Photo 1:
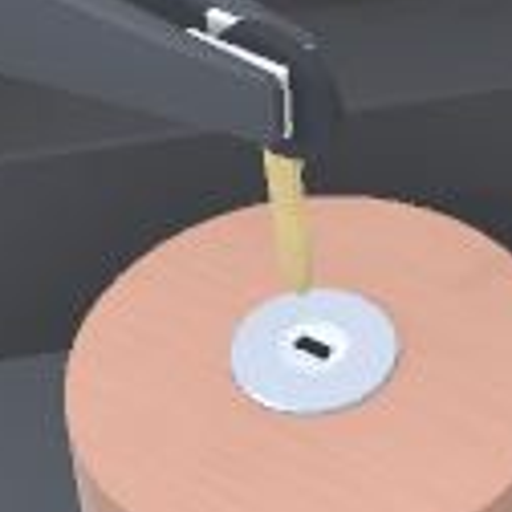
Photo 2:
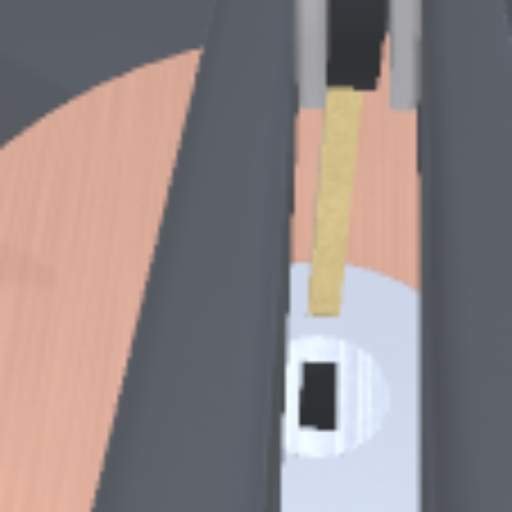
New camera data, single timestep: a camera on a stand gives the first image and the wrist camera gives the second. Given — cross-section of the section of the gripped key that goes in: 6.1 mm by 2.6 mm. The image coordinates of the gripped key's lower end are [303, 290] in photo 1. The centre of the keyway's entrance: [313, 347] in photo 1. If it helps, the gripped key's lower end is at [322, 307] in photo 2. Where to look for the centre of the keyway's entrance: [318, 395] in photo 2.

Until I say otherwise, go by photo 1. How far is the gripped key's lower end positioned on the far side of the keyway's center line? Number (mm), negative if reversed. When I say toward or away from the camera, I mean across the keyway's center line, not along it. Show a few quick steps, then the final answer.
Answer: Photo 1: tip at [303, 290], keyway at [313, 347]
Photo 2: tip at [322, 307], keyway at [318, 395]
Let g be the gap along the axis, d the offset away from photo 1's camera, and s the offset to the right in photo 1
s ≈ -0.8 mm
In photo 1 it looks 9.6 mm out along the axis: 0.71 g + 0.71 d = 9.6
In photo 2 it looks 6.8 mm out along the axis: 0.58 g - 0.52 d + 0.63 s = 6.8
Solving: g = 13.0 mm, d = 0.5 mm
Answer: 0.5
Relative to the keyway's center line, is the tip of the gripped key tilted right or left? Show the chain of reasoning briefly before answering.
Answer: Tip at [303, 290]
50 mm back along its center line: [270, 65]
If it were straight, that would be at [281, 59]
The difference has a component of 11.2 px left
At about 6.37 px/mm, that's 11.2 / 6.37 = 1.8 mm
Its top leans asin(1.8 / 50) = 2° that way, so its tip points right
Answer: Right
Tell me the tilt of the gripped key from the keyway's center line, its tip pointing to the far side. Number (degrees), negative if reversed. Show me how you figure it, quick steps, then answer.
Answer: If it were straight, the gripped key would be seen about 46° from end-on
It's seen about 45° from end-on
Its top leans 46 - 45 = 1° to the near side, so its tip points to the far side
Answer: 1
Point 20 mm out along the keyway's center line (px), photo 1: [305, 261]
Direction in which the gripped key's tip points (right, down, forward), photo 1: [0.07, 0.80, 0.59]
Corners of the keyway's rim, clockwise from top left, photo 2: [301, 361], [338, 362], [336, 430], [298, 429]
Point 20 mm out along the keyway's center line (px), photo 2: [323, 242]
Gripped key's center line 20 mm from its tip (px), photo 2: [338, 144]
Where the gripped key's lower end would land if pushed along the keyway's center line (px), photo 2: [319, 405]
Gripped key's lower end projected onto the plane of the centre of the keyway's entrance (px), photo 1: [308, 345]
